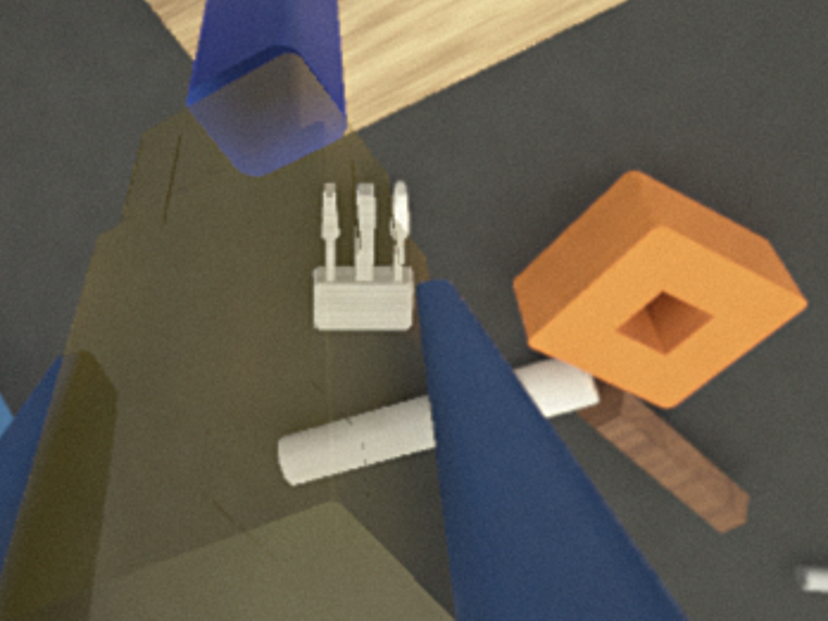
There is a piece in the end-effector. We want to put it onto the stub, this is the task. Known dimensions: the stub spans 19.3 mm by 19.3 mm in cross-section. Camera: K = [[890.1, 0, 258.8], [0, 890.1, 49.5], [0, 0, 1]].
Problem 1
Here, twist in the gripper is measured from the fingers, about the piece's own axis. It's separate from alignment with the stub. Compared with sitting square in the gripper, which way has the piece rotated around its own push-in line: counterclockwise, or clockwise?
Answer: It has rotated counterclockwise, by 15.1 degrees.

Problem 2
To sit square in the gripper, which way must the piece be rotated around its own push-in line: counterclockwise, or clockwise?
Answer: It must be rotated clockwise, by 15.1 degrees.

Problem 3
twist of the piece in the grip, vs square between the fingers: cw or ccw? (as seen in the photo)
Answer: ccw

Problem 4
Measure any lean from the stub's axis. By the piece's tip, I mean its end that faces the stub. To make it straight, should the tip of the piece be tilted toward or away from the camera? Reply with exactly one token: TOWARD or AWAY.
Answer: TOWARD
